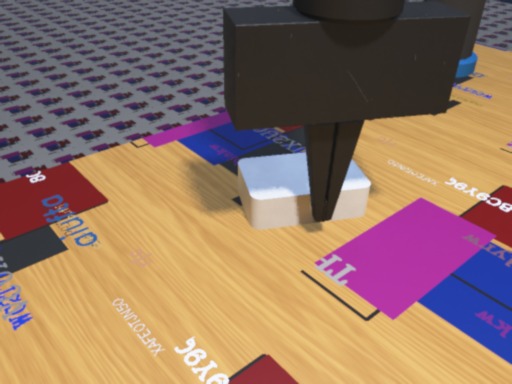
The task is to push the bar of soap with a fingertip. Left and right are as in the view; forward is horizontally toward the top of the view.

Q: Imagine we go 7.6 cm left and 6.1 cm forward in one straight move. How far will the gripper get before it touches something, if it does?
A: About 1.6 cm
